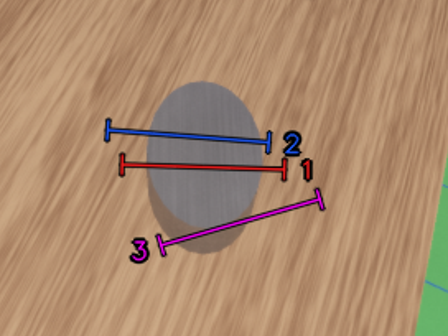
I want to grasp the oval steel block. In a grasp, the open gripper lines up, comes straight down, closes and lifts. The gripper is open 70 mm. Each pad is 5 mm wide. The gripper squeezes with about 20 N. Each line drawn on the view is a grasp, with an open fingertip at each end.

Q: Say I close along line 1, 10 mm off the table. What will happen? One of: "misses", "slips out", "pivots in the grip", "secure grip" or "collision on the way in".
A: secure grip
